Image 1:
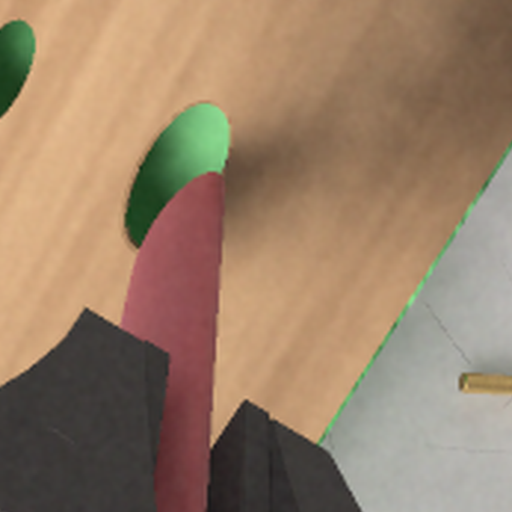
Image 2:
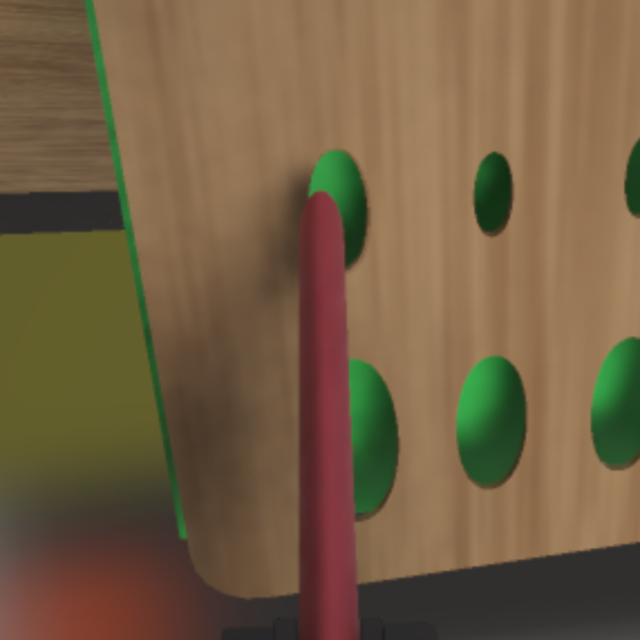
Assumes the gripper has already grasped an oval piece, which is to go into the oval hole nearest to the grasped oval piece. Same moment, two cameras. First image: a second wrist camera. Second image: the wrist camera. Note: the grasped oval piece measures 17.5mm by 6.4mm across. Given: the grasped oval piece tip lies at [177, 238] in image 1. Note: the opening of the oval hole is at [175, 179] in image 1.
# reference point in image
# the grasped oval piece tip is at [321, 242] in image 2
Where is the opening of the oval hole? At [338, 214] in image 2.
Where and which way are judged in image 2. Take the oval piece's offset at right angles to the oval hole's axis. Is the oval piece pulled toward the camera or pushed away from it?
pulled
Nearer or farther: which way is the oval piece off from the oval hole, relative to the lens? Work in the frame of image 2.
Nearer
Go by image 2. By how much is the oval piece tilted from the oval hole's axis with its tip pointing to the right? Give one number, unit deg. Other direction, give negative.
9
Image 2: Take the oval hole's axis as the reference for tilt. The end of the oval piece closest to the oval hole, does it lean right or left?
It leans right.
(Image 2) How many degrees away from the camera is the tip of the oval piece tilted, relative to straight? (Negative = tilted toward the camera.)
-7°
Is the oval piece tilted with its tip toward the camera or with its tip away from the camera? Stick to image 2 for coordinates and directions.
It's tilted 7° with its tip toward the camera.
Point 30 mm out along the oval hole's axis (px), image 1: [109, 259]
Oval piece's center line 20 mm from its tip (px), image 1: [170, 287]
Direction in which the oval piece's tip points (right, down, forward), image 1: [0.00, -0.33, 0.94]
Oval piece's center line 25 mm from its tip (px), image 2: [323, 358]
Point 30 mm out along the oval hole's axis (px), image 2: [372, 315]
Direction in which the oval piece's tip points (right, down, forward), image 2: [-0.04, -0.73, 0.68]
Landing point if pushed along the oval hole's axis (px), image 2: [310, 207]
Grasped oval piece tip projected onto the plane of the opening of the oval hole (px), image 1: [199, 209]
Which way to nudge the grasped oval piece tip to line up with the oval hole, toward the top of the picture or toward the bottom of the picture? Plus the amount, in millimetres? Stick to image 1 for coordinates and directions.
3 mm up
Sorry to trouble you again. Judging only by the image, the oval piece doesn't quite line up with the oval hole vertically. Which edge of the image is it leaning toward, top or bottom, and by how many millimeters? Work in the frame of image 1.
Bottom, 3 mm
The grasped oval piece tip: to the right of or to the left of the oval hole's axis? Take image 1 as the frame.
Right
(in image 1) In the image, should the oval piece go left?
Yes
